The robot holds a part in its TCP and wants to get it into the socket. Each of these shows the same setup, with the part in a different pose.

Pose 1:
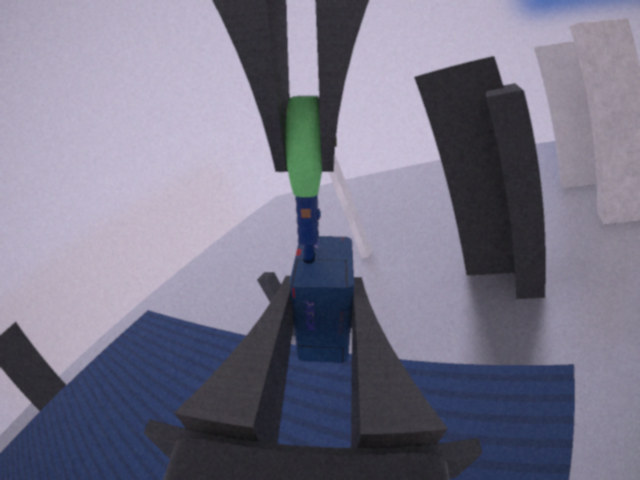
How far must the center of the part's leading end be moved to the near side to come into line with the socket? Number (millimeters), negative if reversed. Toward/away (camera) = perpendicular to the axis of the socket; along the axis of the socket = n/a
0
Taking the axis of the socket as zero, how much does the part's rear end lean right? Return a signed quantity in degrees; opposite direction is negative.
0
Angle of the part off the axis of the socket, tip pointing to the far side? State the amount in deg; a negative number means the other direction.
0
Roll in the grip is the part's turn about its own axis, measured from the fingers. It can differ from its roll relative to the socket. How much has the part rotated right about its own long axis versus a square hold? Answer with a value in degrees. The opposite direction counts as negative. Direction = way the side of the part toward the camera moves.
0
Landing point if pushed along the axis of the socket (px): (309, 257)
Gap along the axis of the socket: 1 mm

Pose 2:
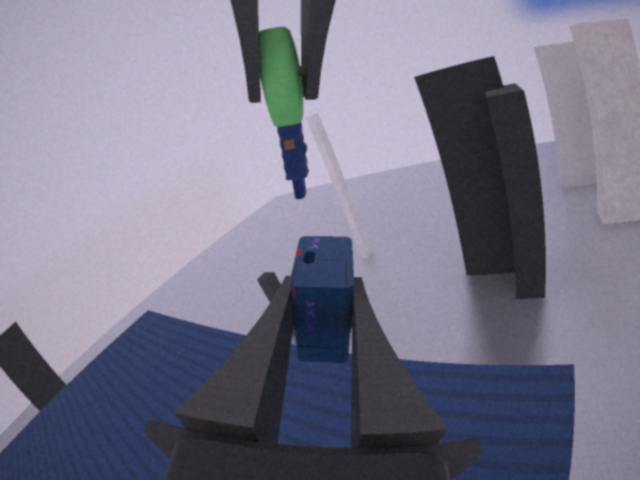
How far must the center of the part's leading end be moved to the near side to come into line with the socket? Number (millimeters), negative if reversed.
5
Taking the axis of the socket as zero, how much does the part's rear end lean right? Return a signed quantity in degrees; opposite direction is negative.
-6
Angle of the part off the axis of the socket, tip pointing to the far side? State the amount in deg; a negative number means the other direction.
-1
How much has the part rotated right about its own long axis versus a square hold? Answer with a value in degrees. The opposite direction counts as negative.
-14
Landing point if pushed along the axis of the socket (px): (303, 251)
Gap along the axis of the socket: 30 mm

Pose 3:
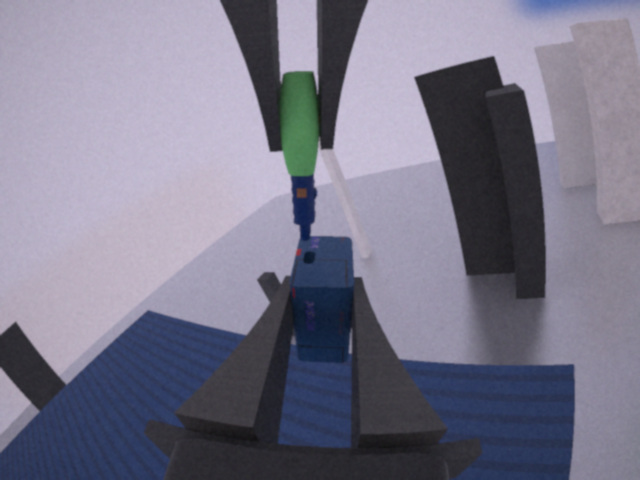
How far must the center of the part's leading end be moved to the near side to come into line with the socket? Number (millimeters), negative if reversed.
2
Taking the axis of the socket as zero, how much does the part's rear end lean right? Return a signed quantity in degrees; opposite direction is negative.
0
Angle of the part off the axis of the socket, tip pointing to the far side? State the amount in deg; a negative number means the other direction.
5
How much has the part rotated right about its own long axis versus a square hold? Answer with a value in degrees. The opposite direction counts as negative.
-6
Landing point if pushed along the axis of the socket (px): (306, 255)
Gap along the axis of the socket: 11 mm

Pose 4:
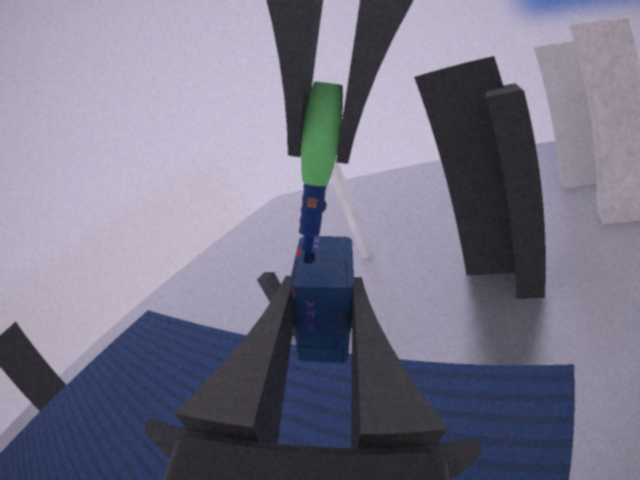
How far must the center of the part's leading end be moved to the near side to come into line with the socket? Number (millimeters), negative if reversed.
-3
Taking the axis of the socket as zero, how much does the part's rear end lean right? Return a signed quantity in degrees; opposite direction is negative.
8
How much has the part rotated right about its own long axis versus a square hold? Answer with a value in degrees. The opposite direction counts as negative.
0
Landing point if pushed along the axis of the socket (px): (308, 260)
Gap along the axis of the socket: 7 mm

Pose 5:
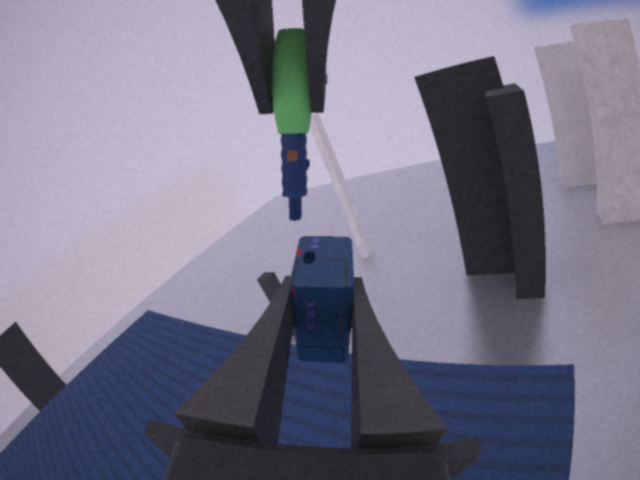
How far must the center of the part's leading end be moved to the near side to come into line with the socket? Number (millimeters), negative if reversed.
-13
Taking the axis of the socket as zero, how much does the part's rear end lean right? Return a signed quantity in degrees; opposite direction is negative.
1
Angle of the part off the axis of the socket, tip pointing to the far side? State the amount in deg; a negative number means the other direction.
-11
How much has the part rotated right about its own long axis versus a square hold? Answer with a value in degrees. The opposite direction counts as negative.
2
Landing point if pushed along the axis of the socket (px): (299, 273)
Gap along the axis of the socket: 28 mm
